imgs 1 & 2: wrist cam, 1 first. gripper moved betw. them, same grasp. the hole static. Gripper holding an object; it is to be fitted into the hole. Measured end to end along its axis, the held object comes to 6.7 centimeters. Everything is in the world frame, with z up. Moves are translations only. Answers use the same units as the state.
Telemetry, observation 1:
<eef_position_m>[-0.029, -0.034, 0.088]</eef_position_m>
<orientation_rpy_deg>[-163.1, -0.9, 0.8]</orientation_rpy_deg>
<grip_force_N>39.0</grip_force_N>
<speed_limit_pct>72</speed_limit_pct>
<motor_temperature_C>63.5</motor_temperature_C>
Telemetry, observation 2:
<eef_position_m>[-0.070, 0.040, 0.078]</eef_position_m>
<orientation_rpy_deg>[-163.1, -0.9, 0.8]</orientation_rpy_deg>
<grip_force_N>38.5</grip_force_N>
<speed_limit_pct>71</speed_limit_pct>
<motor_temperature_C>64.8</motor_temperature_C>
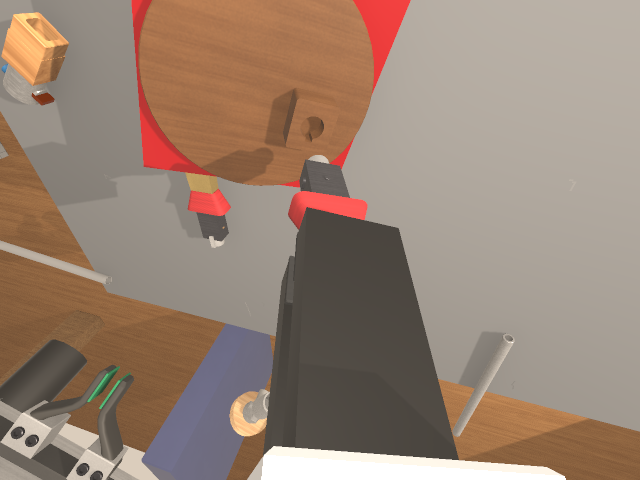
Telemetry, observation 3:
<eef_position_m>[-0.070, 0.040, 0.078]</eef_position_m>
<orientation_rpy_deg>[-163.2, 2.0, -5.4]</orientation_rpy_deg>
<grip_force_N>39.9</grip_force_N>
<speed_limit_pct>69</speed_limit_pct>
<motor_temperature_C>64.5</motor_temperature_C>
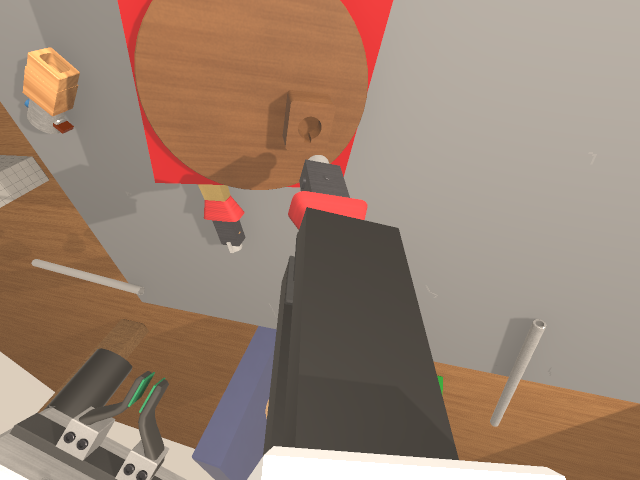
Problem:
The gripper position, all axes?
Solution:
[-0.070, 0.040, 0.078]

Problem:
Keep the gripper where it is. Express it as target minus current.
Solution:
[0.000, 0.000, 0.000]

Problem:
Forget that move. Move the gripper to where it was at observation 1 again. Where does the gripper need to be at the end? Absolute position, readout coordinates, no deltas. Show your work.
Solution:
Now at [-0.070, 0.040, 0.078]
Move by [0.041, -0.074, 0.010]
x: -0.070 + 0.041 = -0.029
y: 0.040 - 0.074 = -0.034
z: 0.078 + 0.010 = 0.088
Answer: [-0.029, -0.034, 0.088]
